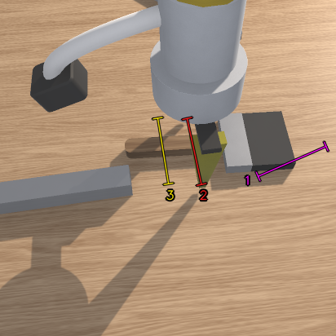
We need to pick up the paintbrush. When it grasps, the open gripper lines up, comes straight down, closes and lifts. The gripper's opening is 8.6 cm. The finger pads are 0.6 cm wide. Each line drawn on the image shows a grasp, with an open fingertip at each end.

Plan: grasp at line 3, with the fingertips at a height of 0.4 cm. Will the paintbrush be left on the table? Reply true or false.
false
